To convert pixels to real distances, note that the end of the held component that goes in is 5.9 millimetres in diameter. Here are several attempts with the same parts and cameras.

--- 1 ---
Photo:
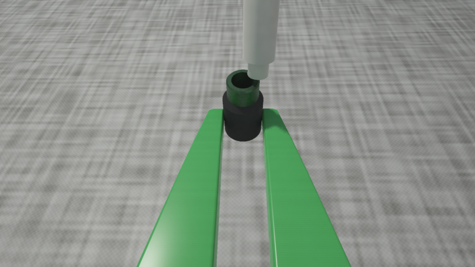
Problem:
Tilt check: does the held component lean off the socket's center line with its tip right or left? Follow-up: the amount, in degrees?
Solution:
0°

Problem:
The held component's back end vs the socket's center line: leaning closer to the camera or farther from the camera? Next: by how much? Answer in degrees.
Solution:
17° farther

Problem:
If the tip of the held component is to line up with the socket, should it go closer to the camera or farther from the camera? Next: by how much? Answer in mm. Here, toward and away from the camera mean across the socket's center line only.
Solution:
0.3 mm farther
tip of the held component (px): (258, 75)
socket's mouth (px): (242, 80)
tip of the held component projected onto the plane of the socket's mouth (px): (257, 81)

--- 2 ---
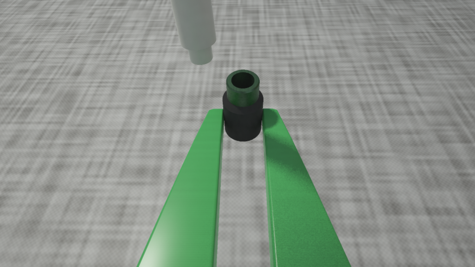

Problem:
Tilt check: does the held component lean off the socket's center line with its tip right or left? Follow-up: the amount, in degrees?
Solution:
2° right

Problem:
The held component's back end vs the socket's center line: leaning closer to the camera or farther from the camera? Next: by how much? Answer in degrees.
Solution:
7° farther

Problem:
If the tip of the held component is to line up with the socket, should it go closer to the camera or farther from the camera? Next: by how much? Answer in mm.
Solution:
2.3 mm farther
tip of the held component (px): (201, 58)
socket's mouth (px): (242, 80)
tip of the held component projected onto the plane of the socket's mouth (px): (205, 88)

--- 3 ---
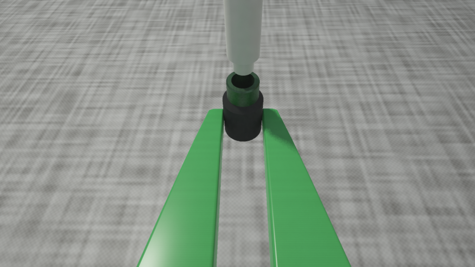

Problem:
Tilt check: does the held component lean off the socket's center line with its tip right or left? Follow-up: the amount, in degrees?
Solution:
0°

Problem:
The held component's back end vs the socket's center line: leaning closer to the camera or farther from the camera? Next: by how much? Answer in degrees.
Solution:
0°

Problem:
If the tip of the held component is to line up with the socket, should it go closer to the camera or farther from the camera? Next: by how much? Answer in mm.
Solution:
0.0 mm
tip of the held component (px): (243, 68)
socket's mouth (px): (242, 80)
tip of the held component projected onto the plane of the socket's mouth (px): (243, 80)

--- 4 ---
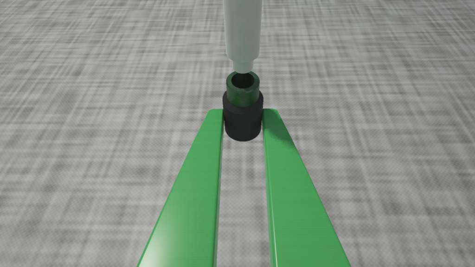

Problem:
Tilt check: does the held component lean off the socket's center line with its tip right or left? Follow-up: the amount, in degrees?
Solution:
0°

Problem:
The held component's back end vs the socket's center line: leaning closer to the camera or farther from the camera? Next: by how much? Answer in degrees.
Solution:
0°

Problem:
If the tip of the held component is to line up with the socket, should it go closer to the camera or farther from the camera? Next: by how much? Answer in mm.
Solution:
0.0 mm
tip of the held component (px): (242, 66)
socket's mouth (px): (242, 80)
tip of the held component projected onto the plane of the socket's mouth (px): (242, 80)

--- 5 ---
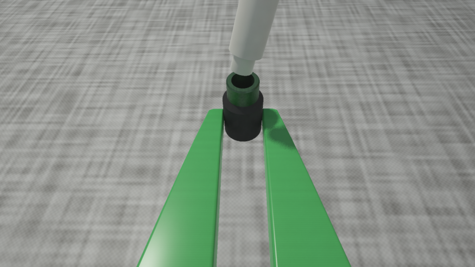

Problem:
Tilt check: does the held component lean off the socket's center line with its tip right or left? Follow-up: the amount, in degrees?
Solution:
14° left

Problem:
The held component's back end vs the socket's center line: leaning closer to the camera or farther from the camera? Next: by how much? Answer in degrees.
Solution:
16° farther

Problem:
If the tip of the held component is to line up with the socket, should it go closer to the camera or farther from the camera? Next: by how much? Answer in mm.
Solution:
3.8 mm farther
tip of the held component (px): (241, 70)
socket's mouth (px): (242, 80)
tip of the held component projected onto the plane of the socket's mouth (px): (241, 89)

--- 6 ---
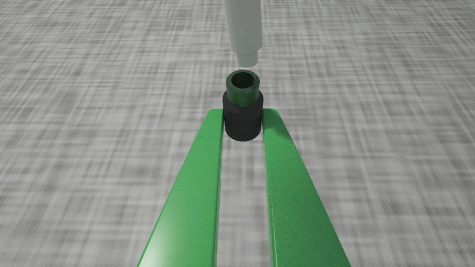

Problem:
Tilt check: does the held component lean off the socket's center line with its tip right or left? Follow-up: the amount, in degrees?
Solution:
5° right

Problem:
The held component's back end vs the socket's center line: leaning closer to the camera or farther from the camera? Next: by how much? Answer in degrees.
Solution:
8° farther

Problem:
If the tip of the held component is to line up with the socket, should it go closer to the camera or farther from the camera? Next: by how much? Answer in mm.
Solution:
0.7 mm closer
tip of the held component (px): (247, 61)
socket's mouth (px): (242, 80)
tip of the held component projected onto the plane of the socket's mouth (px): (247, 78)
